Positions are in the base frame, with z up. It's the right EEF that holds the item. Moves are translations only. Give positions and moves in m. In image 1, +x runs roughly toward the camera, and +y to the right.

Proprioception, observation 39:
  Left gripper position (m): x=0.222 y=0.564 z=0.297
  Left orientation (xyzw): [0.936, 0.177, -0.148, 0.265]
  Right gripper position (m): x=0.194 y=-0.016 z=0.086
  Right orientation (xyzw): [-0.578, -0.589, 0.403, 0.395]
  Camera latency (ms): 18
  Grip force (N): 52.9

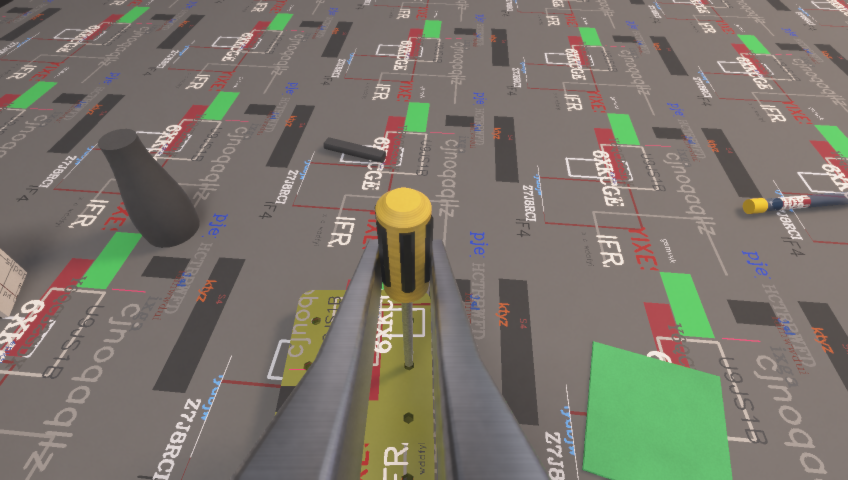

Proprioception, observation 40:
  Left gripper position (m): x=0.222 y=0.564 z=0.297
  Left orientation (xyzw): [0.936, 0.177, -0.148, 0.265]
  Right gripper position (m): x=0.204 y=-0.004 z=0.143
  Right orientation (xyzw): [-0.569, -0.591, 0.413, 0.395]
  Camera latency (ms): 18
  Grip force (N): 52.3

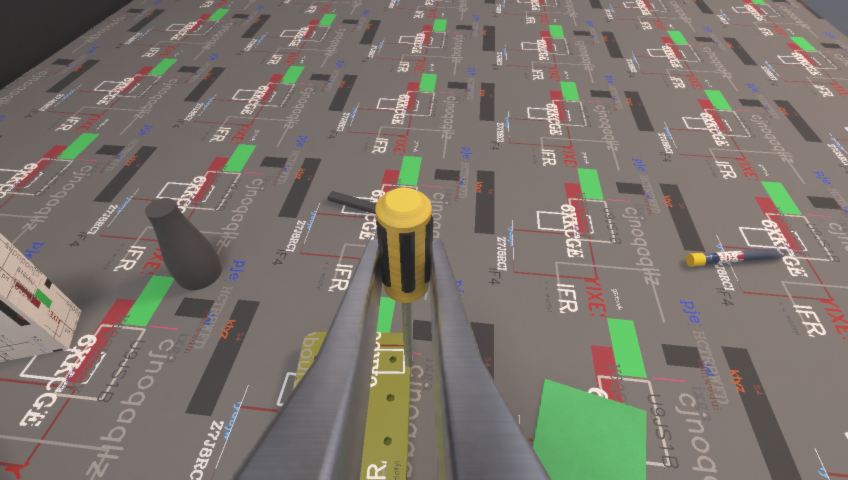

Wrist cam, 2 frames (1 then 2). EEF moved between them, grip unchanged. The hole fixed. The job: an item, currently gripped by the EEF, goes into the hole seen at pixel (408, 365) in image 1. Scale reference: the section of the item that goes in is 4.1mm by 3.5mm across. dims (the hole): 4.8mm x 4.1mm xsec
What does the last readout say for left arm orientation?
[0.936, 0.177, -0.148, 0.265]
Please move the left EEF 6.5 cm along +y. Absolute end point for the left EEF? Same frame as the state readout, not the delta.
x=0.222 y=0.629 z=0.297
